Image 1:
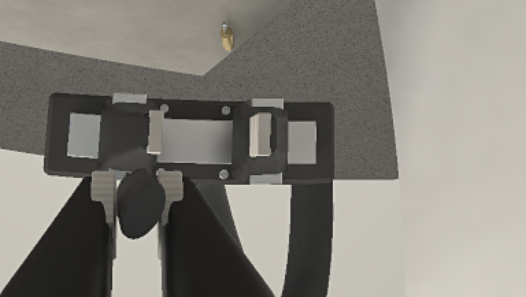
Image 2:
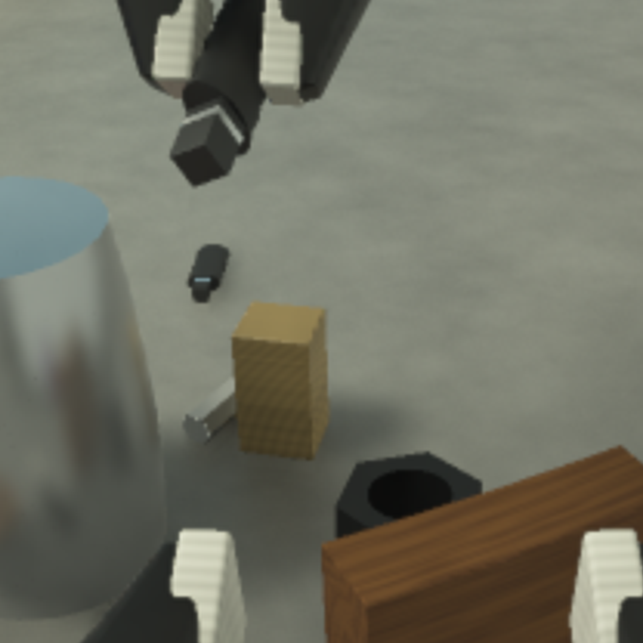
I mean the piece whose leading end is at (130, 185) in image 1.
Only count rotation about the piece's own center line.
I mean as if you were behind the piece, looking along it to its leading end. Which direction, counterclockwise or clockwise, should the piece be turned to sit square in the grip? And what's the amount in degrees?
counterclockwise, 31°
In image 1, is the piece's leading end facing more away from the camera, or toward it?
away
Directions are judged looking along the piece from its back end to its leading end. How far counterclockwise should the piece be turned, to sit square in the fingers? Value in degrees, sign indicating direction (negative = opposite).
31
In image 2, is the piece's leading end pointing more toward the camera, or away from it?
toward
